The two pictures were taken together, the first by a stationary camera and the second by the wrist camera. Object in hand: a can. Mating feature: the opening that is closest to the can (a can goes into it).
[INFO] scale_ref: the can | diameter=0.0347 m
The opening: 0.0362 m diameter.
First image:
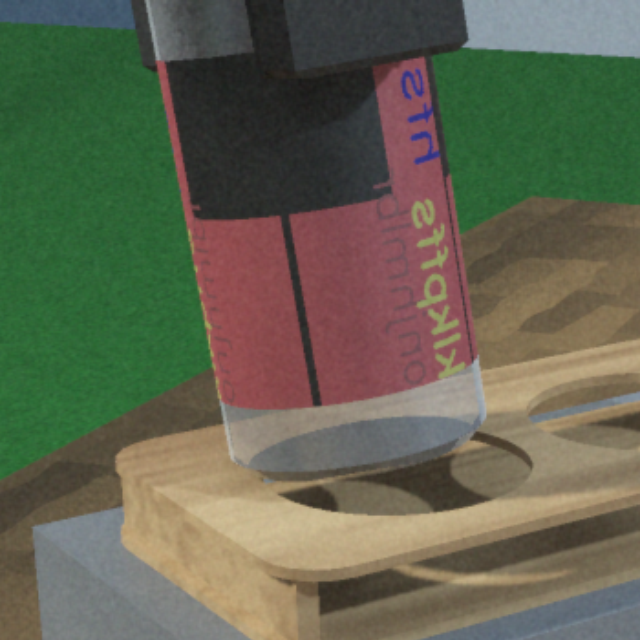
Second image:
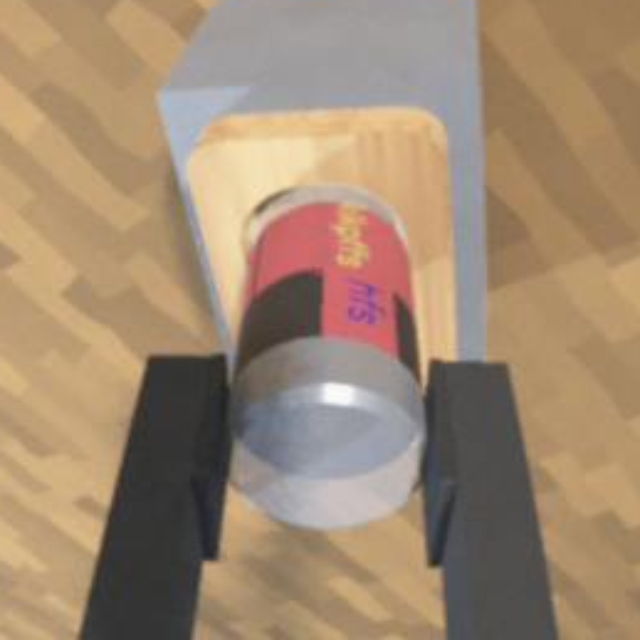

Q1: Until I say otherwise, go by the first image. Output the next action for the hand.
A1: Tilt the can's tail end 7 deg right and 5 deg to the near side, pivoting on its leading end. Move the can 4.8 mm right and 1.4 mm to the near side. Then slide it straight in.
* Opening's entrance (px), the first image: (397, 467)
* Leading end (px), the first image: (361, 447)
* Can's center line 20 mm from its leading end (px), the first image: (336, 302)
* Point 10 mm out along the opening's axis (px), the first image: (395, 396)
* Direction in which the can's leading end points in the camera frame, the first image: [0.14, 0.96, 0.25]
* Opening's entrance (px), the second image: (317, 251)
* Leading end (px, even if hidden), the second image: (329, 245)
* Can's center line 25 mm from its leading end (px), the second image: (328, 312)
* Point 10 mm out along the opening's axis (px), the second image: (311, 278)
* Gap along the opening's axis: 2.5 mm
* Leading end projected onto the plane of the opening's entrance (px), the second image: (331, 238)
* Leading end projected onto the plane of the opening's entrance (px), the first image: (361, 465)
